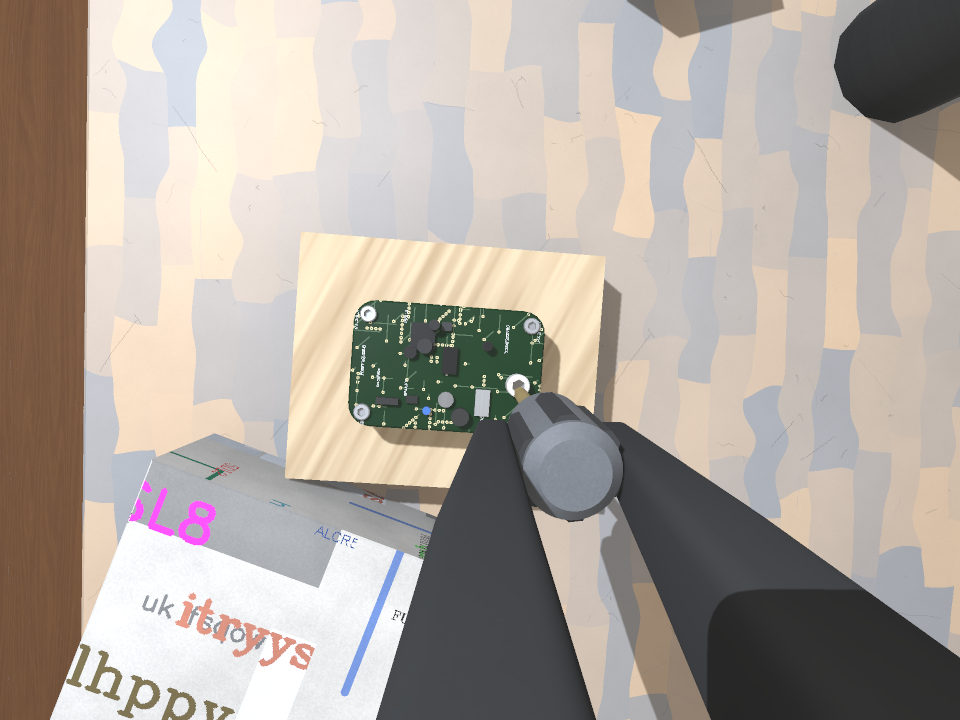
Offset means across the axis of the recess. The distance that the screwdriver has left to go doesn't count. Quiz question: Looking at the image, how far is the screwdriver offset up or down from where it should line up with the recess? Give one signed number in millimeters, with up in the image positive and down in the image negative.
-2.0 mm

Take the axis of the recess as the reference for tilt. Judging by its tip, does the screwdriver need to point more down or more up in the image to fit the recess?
down

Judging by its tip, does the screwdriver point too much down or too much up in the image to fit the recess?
up
